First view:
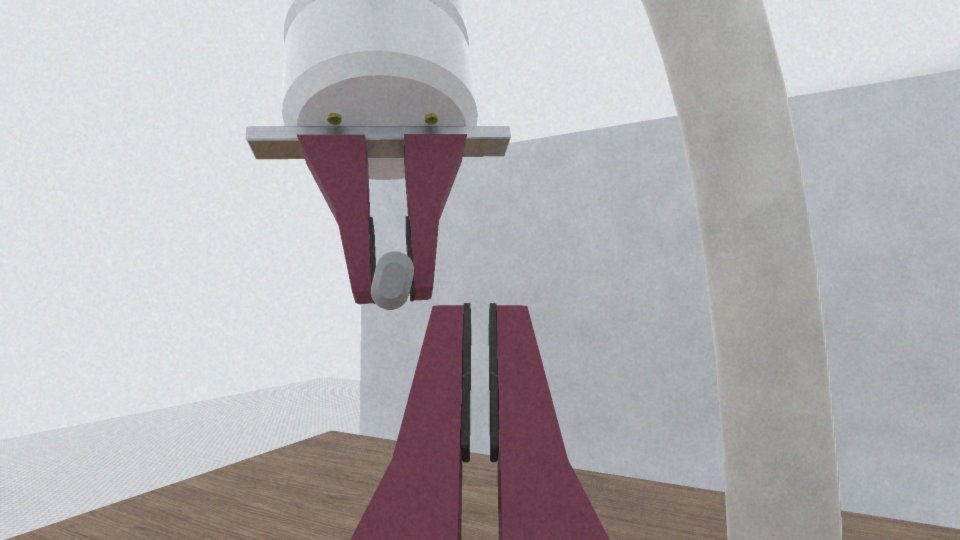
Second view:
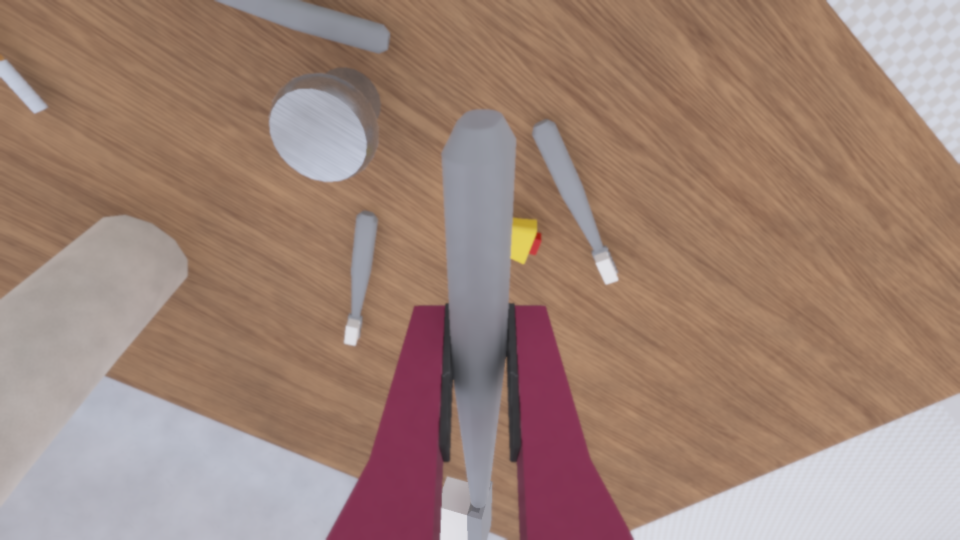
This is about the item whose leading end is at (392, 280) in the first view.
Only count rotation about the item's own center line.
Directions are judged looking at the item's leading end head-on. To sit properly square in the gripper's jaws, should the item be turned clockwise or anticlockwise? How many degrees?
Anticlockwise, 16 degrees
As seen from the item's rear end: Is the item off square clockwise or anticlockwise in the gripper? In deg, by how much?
Anticlockwise, 16 degrees
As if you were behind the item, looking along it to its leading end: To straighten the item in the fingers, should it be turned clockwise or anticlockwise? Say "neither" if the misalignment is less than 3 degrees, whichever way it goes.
Clockwise
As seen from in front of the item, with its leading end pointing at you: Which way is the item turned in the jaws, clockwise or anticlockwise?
Clockwise
